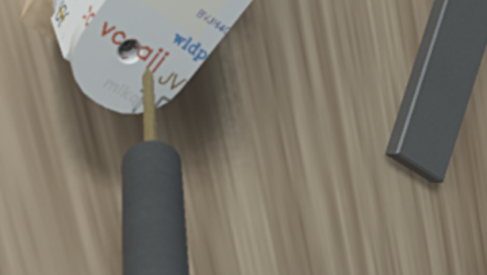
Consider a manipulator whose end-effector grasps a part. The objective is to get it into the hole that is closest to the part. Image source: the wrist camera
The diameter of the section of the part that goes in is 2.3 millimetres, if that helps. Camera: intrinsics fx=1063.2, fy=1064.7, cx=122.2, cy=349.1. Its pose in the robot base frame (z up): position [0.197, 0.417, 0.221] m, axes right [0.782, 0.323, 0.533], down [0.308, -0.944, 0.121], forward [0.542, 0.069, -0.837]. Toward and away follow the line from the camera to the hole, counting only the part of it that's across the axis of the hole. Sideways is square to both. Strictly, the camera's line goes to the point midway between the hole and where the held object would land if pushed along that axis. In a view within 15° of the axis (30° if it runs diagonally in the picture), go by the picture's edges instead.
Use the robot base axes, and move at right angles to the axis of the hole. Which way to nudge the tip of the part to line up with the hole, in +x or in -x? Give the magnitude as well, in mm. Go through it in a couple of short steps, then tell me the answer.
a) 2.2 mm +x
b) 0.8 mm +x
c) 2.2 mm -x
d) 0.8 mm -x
Move right ≈ -2.0 mm, along [0.53, 0.66, 0.54]
Move away from the camera ≈ -1.3 mm, along [0.85, -0.41, -0.34]
x: -2.0 × 0.53 + -1.3 × 0.85 = -2.2 mm
Answer: c

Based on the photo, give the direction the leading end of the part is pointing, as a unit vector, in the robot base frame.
[0.15, 0.73, -0.67]

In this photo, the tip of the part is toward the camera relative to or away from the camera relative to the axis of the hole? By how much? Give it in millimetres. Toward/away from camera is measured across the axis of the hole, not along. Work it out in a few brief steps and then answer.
Leading end at (147,67), hole at (129,51)
Gap along the axis ≈ 6.4 mm
Pushed straight in, it lands at (140,52)
Its miss has a component of 5.3 px away from the camera
Scale that way ≈ 4.23 px/mm
Offset = 5.3 / 4.23 = 1.3 mm
Answer: away, 1.3 mm

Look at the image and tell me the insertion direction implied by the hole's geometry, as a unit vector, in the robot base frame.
[0.00, 0.64, -0.77]
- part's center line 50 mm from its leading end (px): (154,226)
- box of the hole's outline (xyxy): [118, 40, 140, 61]
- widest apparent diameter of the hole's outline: 23 px
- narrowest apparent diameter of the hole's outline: 20 px
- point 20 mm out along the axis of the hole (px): (151,102)
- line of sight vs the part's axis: 32°
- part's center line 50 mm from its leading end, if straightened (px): (212,217)
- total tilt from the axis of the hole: 12°
